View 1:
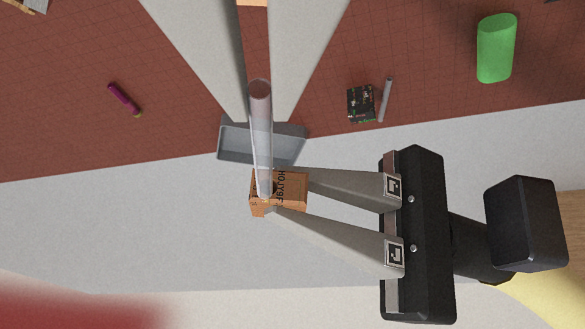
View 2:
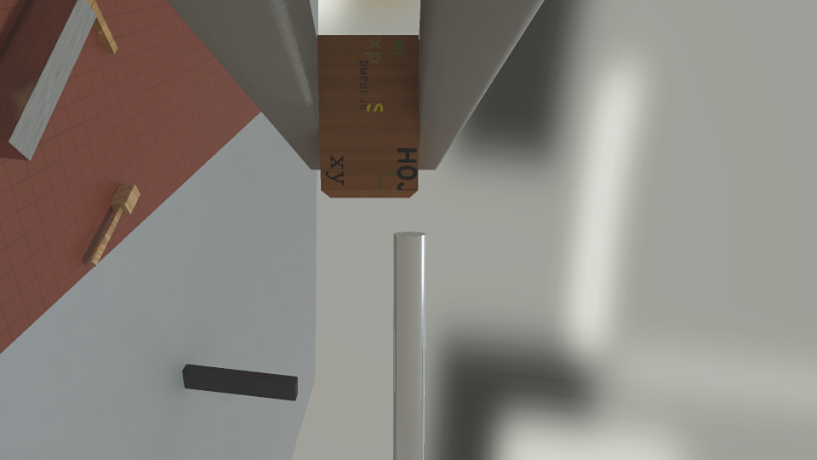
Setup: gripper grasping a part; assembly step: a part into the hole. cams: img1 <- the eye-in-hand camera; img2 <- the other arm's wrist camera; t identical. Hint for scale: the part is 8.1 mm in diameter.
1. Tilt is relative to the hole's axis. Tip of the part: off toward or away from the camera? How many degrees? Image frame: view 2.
Away, 2°
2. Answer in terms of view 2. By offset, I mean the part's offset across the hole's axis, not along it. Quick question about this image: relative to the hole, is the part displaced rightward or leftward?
It's displaced rightward.
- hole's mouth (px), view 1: [268, 186]
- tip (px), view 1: [264, 192]
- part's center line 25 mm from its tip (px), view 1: [263, 173]
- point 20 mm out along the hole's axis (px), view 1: [267, 172]
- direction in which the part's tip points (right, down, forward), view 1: [-0.03, 0.40, 0.91]
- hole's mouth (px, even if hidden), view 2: [378, 189]
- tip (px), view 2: [409, 234]
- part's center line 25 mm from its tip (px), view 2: [409, 330]
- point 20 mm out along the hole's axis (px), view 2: [379, 269]
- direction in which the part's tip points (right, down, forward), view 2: [0.00, -0.99, -0.14]
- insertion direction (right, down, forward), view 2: [0.00, -0.99, -0.17]
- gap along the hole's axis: 11.2 mm
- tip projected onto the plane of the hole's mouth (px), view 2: [409, 188]
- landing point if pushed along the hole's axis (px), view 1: [265, 199]
